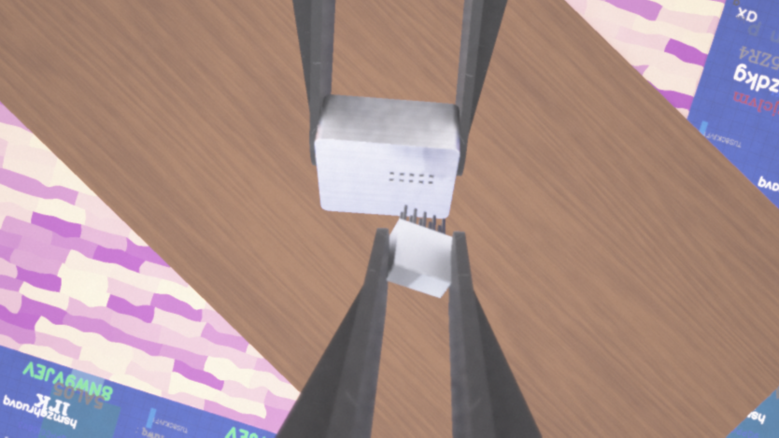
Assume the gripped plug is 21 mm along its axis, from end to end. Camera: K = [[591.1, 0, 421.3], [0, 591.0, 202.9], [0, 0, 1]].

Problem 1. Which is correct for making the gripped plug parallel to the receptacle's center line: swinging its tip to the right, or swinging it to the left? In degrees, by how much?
Left, 1°
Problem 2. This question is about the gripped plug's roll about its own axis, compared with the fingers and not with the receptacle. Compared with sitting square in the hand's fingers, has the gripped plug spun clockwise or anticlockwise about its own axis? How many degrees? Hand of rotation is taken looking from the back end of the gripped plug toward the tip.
Clockwise, 22°
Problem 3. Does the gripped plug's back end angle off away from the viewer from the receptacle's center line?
No
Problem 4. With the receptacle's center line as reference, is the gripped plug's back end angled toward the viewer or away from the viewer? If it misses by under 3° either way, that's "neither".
Toward
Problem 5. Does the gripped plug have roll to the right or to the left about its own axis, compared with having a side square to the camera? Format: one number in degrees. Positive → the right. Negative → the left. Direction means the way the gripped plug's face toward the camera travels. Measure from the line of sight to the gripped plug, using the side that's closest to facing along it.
21
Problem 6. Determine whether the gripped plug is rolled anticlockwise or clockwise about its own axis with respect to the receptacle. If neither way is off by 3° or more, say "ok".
Clockwise
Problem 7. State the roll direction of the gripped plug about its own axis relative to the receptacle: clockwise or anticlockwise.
Clockwise
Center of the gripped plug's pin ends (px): [422, 216]
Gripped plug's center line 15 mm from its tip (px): [419, 260]
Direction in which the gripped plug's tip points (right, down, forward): [0.05, -0.66, 0.75]
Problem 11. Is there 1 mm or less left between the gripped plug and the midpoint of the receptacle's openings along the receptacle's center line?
No
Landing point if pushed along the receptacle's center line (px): [424, 179]
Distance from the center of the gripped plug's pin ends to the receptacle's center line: 0.0033 m
